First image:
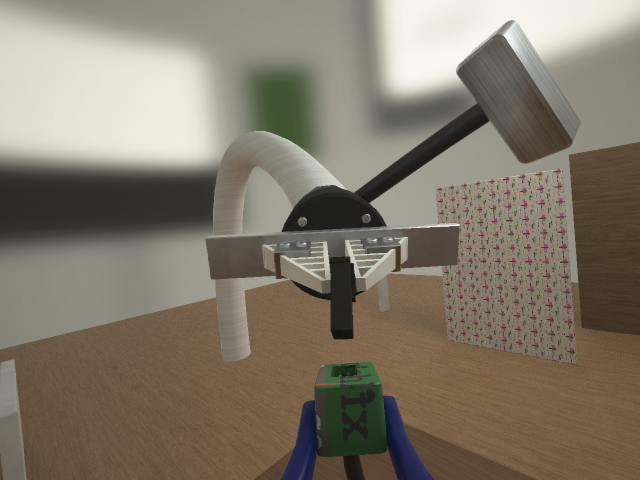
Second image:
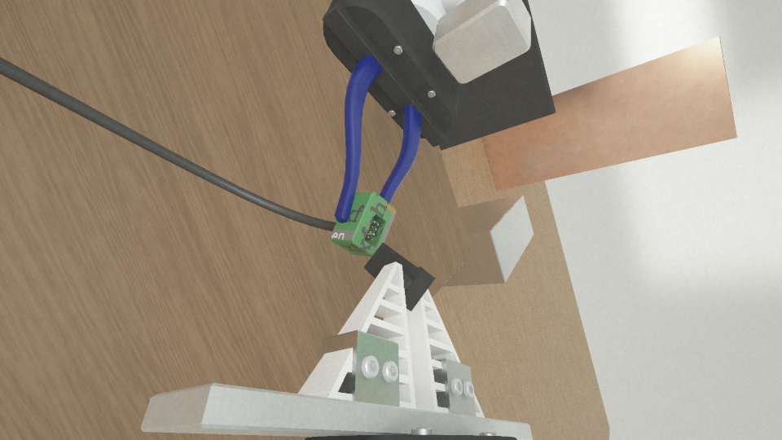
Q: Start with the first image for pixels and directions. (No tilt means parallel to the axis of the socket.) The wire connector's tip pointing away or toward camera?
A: toward
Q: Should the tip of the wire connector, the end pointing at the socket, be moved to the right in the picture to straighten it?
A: Yes
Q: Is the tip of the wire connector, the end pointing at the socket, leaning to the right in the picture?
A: No
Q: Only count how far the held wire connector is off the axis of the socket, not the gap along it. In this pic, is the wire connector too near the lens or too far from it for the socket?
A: Too far
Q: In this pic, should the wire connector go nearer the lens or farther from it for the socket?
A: Nearer
